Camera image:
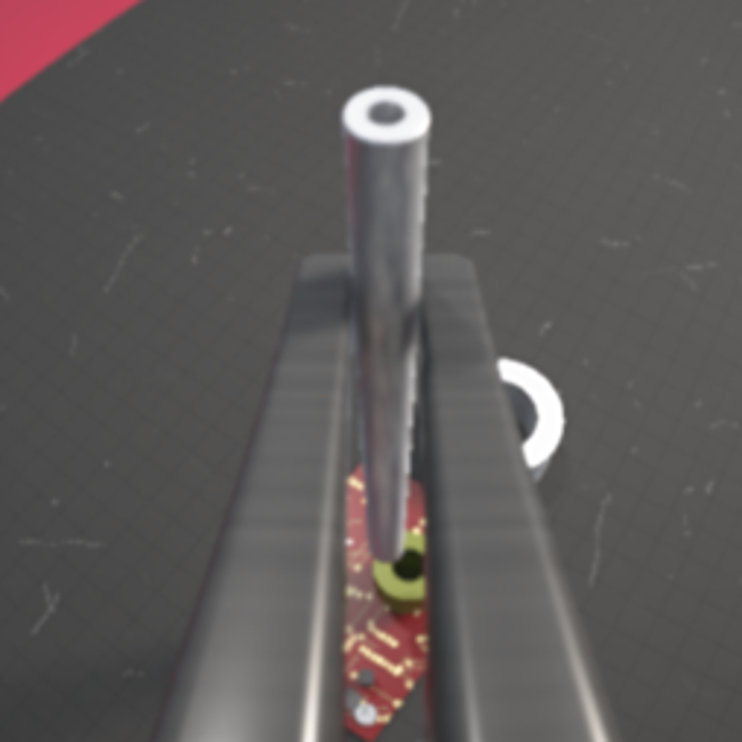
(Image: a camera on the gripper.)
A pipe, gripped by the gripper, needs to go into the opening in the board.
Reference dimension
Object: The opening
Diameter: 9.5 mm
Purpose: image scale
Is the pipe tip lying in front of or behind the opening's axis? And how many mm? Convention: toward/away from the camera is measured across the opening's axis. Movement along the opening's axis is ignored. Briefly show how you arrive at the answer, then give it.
Lower end at (385, 546), opening at (409, 565)
Gap along the axis ≈ 22.7 mm
Pushed straight in, it lands at (385, 574)
Its miss has a component of 10.6 px toward the viewer
Scale that way ≈ 3.68 px/mm
Offset = 10.6 / 3.68 = 2.9 mm
So: in front, 2.9 mm
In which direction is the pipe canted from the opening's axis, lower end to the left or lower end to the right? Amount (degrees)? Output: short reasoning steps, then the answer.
Lower end at (385, 546)
50 mm back along its center line: (385, 454)
If it were straight, that would be at (385, 454)
The difference has a component of 0.0 px to the right
At about 5.83 px/mm, that's 0.0 / 5.83 = 0.0 mm
Its back end leans asin(0.0 / 50) = 0° that way
So: 0°
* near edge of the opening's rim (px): (408, 582)
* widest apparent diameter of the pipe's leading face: 36 px
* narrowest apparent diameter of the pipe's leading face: 33 px
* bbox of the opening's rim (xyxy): [390, 547, 427, 582]
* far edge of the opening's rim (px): (409, 547)
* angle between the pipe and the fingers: 90°
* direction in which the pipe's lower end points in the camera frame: [0.00, 0.60, 0.80]
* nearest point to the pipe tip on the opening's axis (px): (411, 536)
